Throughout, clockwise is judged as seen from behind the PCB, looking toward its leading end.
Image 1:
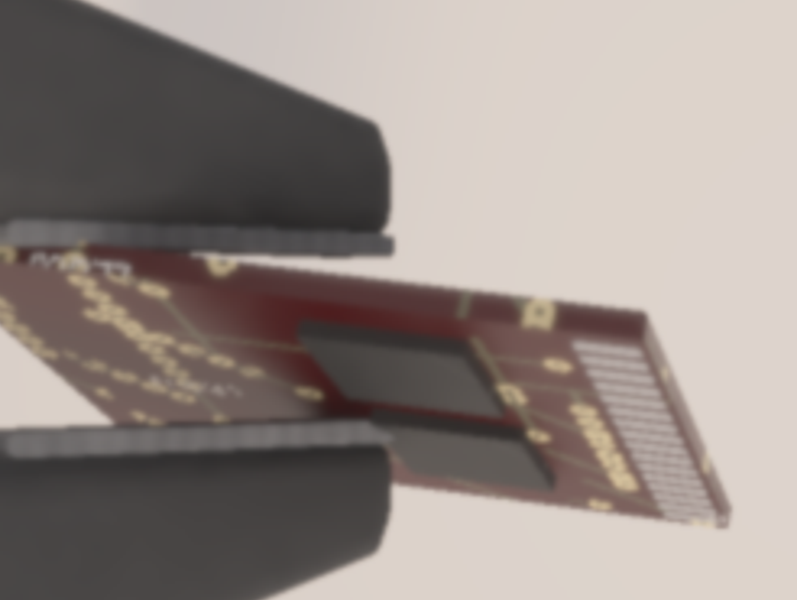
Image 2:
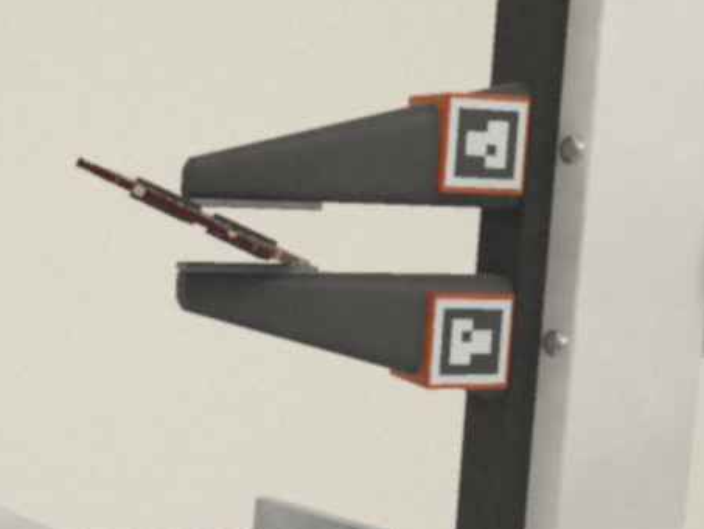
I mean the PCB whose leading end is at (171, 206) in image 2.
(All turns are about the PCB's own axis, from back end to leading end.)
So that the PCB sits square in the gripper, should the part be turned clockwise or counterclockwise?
Clockwise
